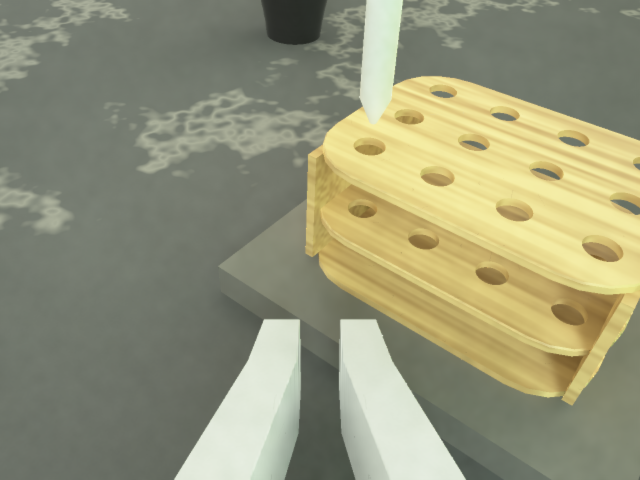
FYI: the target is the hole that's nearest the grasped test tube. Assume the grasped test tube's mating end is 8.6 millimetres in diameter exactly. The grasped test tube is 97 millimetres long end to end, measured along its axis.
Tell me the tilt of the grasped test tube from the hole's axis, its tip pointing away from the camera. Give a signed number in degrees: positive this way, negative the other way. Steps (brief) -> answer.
Tip at (373, 122)
30 mm back along its center line: (383, 16)
If it were straight, that would be at (385, 14)
The difference has a component of 1.9 px closer to the camera
At about 1.53 px/mm, that's 1.9 / 1.53 = 1.2 mm
Its top leans asin(1.2 / 30) = 2° that way, so its tip points farther from the camera
Final answer: 2

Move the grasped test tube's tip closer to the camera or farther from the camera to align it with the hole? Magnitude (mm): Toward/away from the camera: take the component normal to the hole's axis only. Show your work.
Tip at (373, 122), hole at (369, 146)
Gap along the axis ≈ 9.2 mm
Pushed straight in, it lands at (370, 149)
Its miss has a component of 3.4 px closer to the camera
Scale that way ≈ 1.87 px/mm
Offset = 3.4 / 1.87 = 1.8 mm
Final answer: Farther, 1.8 mm

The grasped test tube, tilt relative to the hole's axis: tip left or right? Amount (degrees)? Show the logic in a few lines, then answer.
Tip at (373, 122)
30 mm back along its center line: (383, 16)
If it were straight, that would be at (385, 14)
The difference has a component of 2.3 px left
At about 4.1 px/mm, that's 2.3 / 4.1 = 0.6 mm
Its top leans asin(0.6 / 30) = 1° that way, so its tip points right
Final answer: Right, 1°

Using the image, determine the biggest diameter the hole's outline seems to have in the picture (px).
32 px

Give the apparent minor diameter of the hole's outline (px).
18 px

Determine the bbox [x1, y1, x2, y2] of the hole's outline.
[353, 137, 385, 155]

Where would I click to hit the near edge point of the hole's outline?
(368, 155)

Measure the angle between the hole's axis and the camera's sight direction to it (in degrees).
57°

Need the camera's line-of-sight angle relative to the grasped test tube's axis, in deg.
57°

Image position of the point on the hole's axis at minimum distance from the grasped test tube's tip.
(372, 118)
